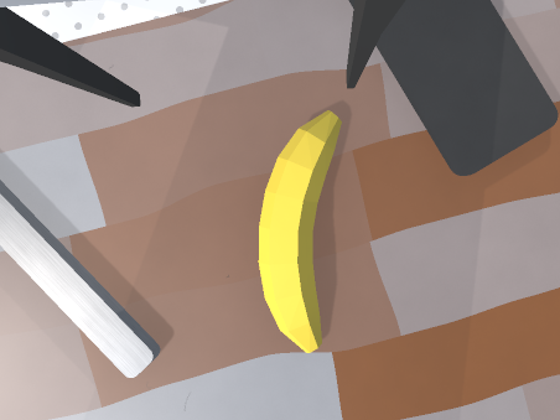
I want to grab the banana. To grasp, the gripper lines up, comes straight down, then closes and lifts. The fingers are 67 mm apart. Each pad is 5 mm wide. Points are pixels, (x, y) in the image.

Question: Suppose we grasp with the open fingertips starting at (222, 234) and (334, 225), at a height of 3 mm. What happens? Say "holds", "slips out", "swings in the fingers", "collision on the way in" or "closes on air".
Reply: holds
